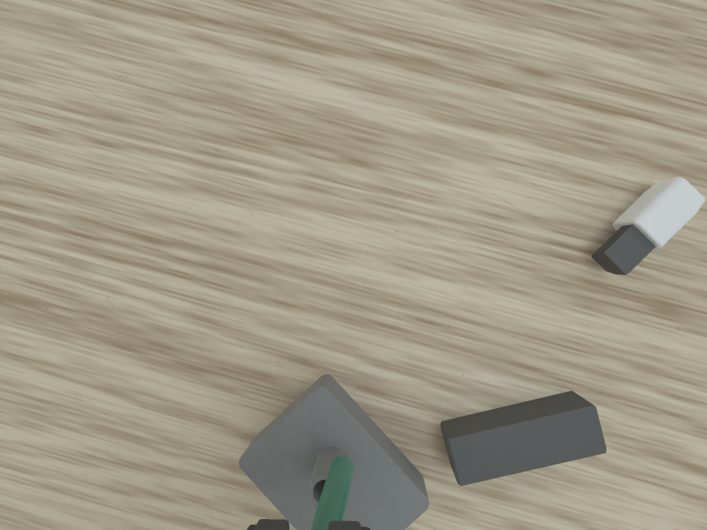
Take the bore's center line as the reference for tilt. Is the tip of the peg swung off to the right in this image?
Yes.
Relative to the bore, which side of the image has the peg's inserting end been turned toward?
Right
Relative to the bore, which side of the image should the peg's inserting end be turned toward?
Left
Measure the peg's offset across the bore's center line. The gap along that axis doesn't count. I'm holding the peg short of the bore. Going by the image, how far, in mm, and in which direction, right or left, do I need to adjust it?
4.2 mm, left
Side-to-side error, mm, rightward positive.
4.2 mm
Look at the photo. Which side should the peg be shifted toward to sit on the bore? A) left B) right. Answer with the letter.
A
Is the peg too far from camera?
No
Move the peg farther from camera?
Yes
